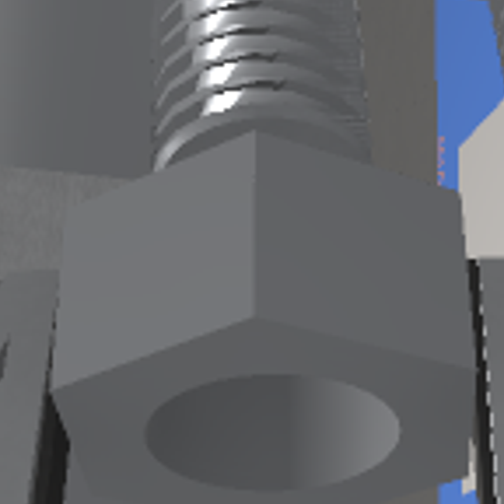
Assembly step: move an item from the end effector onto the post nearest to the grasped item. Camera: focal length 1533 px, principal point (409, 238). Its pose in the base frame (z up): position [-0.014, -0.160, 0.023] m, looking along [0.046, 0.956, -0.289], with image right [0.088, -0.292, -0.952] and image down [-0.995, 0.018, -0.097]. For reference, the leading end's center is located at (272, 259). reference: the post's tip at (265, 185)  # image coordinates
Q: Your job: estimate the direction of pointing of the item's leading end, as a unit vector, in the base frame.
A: [0.84, 0.54, -0.03]

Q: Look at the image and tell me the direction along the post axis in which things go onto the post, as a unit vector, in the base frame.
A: [0.82, 0.58, 0.00]

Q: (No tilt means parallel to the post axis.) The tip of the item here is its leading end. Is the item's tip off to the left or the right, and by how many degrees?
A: The right, 2.3°

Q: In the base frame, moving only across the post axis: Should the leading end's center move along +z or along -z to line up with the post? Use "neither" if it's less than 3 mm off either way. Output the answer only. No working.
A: neither

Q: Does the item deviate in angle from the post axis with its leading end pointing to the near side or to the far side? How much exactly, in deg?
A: Near side, 2.1°

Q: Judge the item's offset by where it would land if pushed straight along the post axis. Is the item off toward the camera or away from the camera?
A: away from the camera

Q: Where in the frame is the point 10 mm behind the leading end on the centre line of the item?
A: (272, 387)

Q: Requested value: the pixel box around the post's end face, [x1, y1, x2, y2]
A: [160, 117, 367, 247]

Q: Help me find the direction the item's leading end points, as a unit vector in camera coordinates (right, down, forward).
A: [-0.06, -0.83, 0.56]

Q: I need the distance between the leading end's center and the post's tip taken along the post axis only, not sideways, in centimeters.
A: 0.49 cm

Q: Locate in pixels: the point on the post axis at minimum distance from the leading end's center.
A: (268, 241)

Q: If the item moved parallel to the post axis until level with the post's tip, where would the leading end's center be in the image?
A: (269, 204)

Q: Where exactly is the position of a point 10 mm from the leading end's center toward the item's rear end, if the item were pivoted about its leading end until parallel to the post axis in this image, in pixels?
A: (278, 384)

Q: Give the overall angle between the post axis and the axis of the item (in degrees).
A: 3.1°
